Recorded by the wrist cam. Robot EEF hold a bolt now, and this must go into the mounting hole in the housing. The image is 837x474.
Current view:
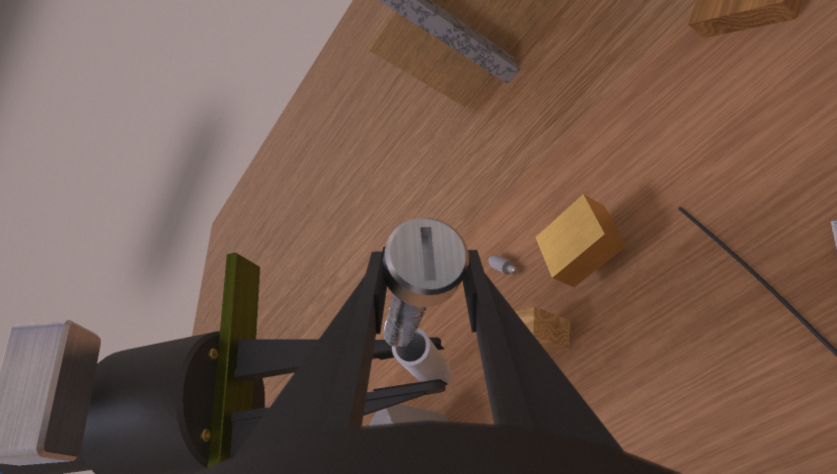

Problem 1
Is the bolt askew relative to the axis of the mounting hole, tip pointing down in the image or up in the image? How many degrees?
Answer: Down, 1 degree

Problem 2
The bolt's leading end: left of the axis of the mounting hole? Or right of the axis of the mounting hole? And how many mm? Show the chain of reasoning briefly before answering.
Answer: Tip at (398, 333), mounting hole at (410, 346)
Gap along the axis ≈ 17.4 mm
Pushed straight in, it lands at (410, 346)
Its miss has a component of 0.3 px left
Scale that way ≈ 2.8 px/mm
Offset = 0.3 / 2.8 = 0.1 mm
Final answer: Left, 0.1 mm

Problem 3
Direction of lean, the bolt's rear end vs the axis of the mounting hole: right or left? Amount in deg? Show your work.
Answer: Tip at (398, 333)
50 mm back along its center line: (420, 274)
If it were straight, that would be at (348, 278)
The difference has a component of 68.3 px right
At about 4.0 px/mm, that's 68.3 / 4.0 = 17.1 mm
Its rear end leans asin(17.1 / 50) = 20° that way, so its tip points left
Final answer: Right, 20 degrees
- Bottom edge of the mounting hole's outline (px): (410, 361)
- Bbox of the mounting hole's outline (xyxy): [395, 330, 426, 361]
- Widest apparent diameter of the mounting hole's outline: 32 px
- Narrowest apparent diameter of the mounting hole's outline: 30 px
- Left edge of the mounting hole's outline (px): (395, 346)
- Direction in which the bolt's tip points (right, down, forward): [-0.14, 0.44, 0.89]
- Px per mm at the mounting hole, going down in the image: 2.8
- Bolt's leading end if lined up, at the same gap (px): (398, 332)
